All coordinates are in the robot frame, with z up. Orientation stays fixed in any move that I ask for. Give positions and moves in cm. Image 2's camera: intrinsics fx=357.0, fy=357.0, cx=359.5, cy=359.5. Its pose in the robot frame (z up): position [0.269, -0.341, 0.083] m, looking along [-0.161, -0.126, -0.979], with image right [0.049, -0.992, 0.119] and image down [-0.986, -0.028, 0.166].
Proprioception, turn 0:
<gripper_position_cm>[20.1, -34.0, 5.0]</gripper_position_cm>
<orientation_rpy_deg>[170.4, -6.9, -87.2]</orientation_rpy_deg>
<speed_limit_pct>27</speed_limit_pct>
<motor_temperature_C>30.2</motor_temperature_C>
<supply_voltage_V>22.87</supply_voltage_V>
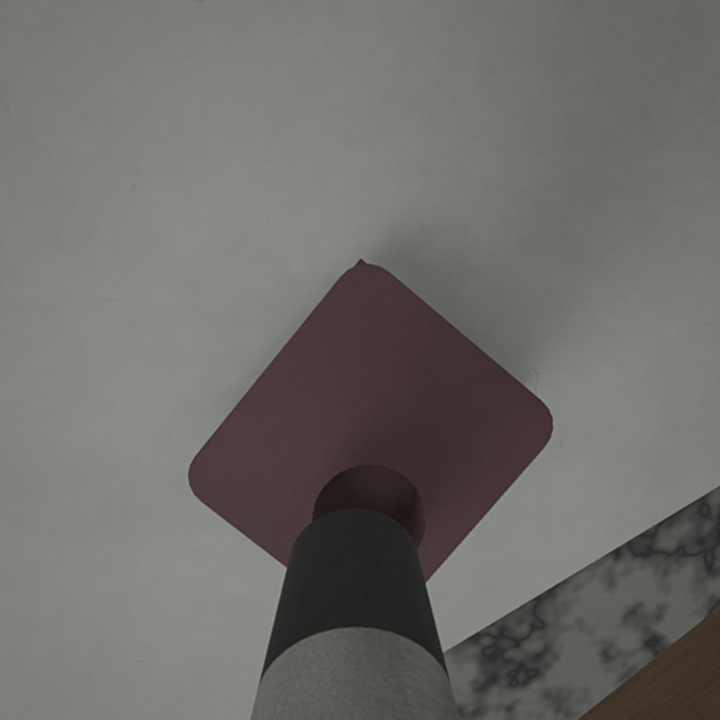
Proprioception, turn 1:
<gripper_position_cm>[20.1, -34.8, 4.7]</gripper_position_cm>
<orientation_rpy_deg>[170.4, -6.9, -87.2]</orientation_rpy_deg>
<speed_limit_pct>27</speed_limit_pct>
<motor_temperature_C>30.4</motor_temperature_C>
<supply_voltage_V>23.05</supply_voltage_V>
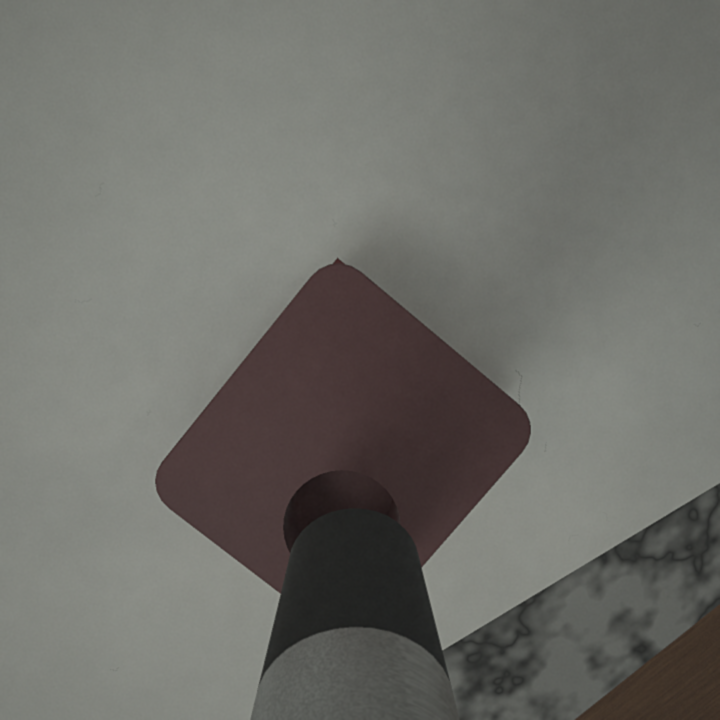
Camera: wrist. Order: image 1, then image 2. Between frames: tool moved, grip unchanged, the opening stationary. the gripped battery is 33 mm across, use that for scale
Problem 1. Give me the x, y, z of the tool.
[20.1, -34.8, 4.7]
